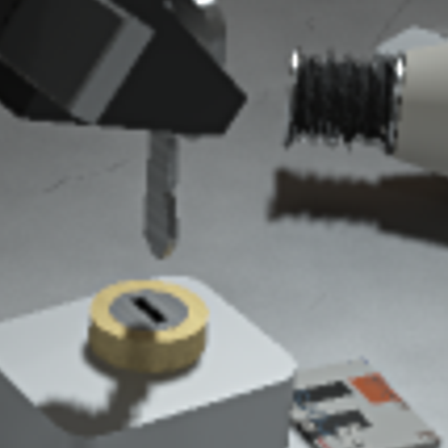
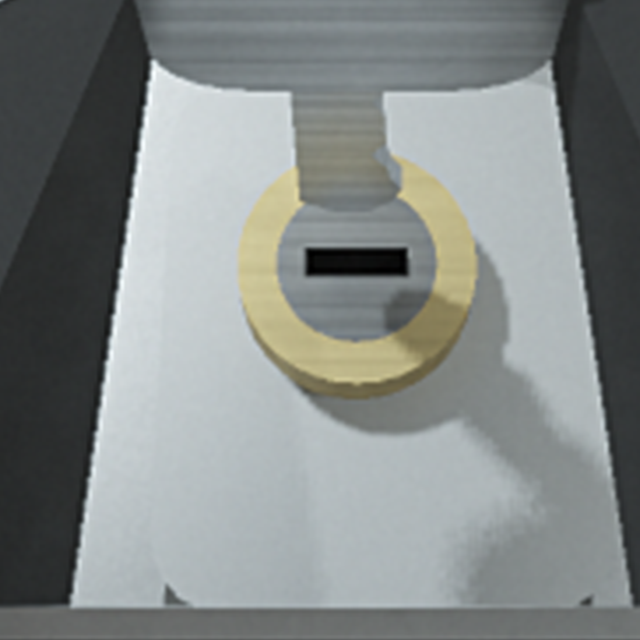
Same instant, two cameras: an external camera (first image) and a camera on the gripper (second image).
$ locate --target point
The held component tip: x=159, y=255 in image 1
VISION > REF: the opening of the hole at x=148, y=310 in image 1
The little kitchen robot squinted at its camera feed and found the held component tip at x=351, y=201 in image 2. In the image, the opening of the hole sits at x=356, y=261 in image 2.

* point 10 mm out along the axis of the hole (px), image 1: x=151, y=264
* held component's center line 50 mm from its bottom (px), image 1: x=175, y=7
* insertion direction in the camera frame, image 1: [0.06, 0.83, 0.55]
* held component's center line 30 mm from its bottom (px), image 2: x=351, y=60
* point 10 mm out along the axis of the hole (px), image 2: x=356, y=228
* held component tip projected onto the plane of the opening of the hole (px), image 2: x=351, y=241
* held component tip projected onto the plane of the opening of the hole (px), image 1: x=156, y=306

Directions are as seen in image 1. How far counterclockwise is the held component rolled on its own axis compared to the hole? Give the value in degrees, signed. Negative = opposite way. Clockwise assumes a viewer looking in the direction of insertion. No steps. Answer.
0

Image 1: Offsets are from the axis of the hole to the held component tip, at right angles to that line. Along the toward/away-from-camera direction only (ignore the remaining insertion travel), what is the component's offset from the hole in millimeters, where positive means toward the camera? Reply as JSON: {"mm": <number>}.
{"mm": -1.5}

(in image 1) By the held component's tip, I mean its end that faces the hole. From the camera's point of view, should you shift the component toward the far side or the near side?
The near side

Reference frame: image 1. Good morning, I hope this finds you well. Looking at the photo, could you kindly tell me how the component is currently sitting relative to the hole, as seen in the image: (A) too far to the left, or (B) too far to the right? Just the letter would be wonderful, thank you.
B

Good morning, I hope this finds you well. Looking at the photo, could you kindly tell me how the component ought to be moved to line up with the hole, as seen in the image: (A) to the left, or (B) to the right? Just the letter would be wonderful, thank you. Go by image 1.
A

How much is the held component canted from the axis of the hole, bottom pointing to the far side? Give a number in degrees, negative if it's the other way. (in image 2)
0
